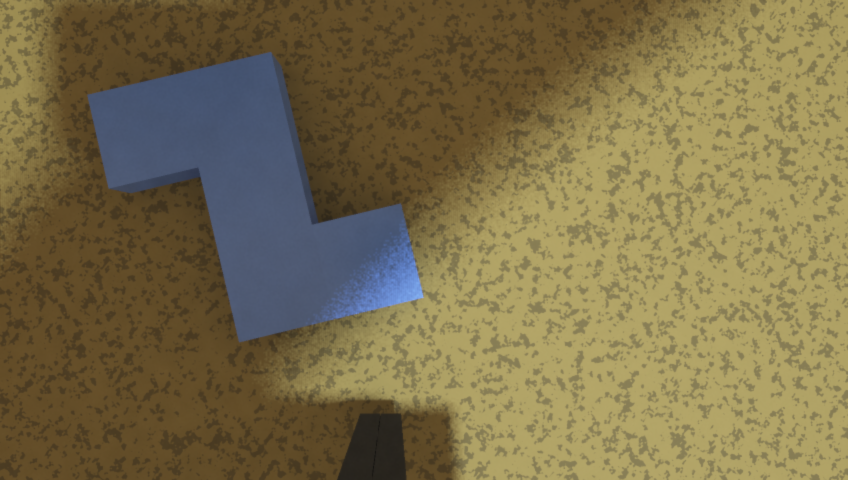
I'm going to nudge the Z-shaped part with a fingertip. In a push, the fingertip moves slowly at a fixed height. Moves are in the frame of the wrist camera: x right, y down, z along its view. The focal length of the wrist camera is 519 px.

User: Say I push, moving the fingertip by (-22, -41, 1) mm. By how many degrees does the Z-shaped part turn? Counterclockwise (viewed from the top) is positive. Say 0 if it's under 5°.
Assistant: 0

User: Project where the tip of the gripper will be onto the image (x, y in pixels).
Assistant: (302, 277)
